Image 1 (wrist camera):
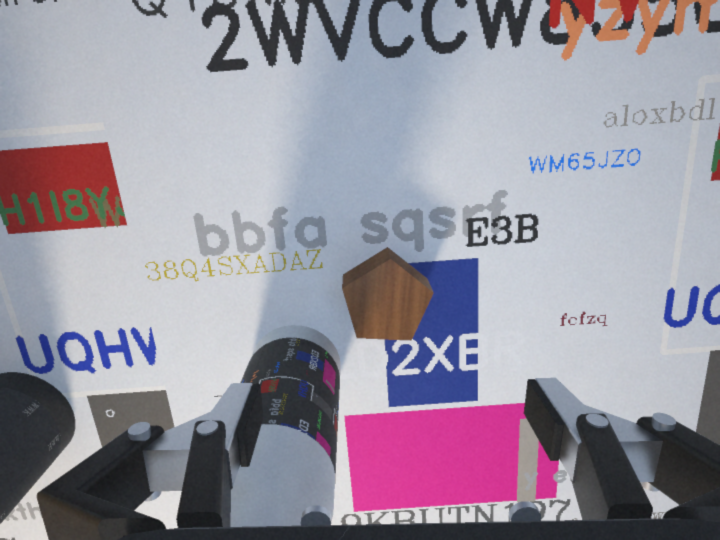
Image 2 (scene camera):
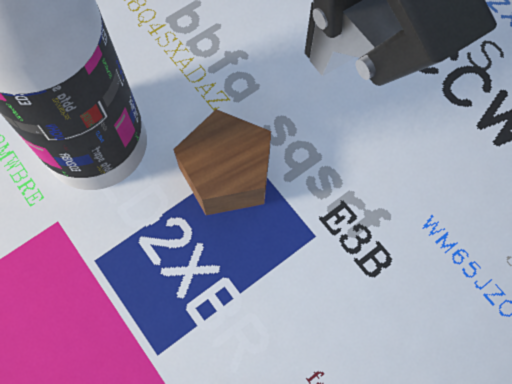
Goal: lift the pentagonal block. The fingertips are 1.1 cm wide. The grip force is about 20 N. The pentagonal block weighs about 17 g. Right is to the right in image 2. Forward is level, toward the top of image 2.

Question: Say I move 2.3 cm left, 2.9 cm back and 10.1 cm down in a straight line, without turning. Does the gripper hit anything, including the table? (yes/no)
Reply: yes
